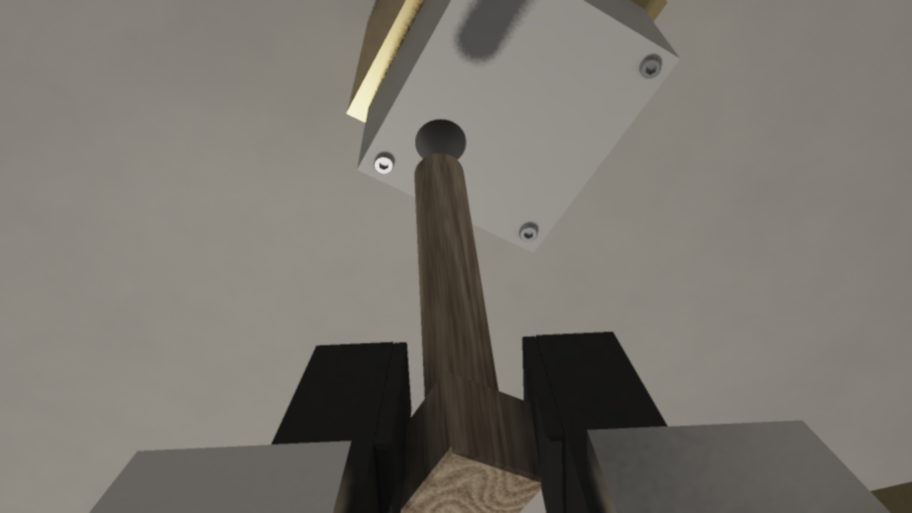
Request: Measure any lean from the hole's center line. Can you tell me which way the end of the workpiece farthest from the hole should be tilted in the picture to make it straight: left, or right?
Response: Left
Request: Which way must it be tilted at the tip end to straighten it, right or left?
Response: right
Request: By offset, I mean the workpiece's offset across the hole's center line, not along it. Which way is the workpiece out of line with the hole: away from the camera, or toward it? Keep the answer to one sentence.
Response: It is out of line toward the camera.
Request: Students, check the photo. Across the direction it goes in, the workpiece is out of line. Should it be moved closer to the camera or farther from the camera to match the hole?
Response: Farther
